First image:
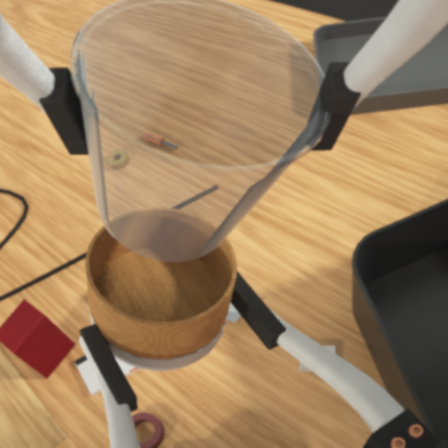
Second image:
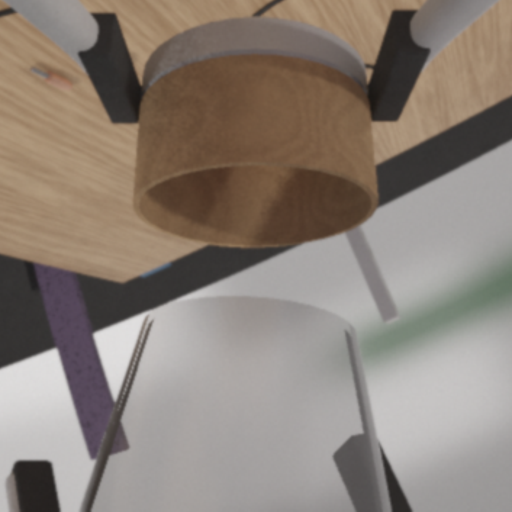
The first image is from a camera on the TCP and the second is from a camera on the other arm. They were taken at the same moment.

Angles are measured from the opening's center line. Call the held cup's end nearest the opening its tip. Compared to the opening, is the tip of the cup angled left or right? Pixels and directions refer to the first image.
Left.
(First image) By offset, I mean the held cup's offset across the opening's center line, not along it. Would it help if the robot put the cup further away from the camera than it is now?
No
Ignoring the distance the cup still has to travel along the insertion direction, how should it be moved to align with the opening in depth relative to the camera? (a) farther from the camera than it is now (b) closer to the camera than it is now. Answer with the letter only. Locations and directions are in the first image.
b
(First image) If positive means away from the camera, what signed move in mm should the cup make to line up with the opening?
-3 mm
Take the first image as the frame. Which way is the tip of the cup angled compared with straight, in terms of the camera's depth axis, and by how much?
Away from the camera, 7°
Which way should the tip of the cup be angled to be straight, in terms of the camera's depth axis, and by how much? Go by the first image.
Toward the camera, 7°
